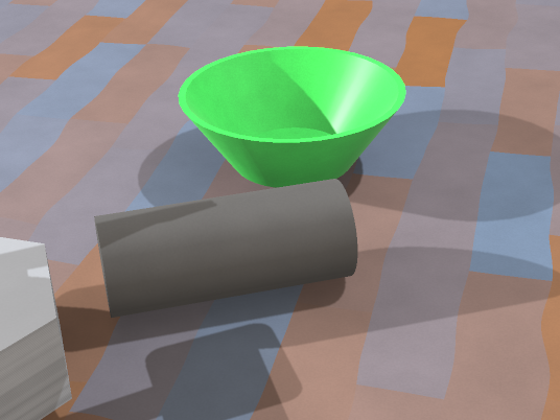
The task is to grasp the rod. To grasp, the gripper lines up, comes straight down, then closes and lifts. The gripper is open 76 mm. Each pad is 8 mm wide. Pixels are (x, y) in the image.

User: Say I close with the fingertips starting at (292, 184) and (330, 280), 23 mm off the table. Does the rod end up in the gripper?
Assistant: Yes.
